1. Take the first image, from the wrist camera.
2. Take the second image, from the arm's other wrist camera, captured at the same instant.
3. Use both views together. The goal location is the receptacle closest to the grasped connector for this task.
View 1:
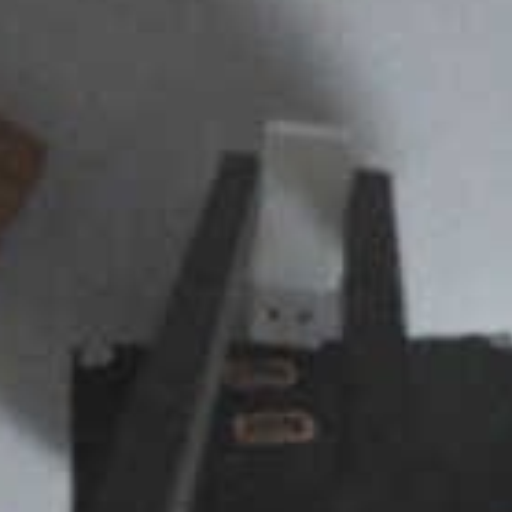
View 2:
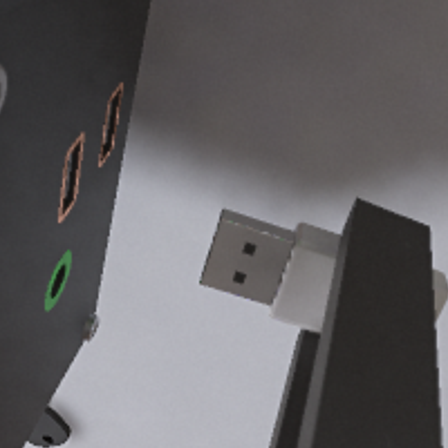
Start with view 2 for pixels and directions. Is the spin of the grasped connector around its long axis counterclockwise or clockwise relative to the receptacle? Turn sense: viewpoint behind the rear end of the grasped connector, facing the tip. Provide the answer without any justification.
clockwise

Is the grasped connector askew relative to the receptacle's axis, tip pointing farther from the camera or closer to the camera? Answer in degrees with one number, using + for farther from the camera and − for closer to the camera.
-6

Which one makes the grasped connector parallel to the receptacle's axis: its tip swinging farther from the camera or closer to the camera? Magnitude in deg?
6° farther

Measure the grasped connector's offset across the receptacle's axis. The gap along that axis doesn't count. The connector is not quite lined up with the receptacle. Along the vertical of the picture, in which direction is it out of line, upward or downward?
Downward

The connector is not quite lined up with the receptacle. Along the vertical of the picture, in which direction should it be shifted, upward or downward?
Upward

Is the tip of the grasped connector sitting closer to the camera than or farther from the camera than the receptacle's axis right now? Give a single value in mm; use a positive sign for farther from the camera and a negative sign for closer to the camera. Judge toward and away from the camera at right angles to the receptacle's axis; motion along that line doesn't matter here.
-4

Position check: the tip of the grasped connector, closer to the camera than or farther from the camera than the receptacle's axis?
closer
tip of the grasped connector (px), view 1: [286, 339]
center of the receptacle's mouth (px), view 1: [274, 427]
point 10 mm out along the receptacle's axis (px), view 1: [279, 388]
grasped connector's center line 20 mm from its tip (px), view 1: [299, 233]
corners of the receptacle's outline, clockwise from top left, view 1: [239, 420], [302, 417], [308, 434], [244, 438]
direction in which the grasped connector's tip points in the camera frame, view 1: [-0.09, 0.91, 0.40]
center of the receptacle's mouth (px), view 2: [70, 179]
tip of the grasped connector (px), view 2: [210, 246]
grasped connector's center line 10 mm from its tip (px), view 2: [271, 265]
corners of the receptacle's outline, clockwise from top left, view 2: [81, 137], [73, 200], [60, 218], [68, 155]
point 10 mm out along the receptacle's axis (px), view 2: [130, 202]
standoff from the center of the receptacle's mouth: 25 mm
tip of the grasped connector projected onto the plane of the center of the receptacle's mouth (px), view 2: [59, 188]
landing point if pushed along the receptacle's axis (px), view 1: [272, 443]
